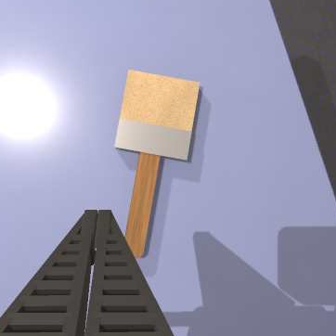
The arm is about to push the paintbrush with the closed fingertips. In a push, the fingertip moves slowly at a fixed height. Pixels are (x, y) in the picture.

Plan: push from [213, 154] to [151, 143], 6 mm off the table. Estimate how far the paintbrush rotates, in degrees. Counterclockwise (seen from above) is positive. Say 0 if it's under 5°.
0
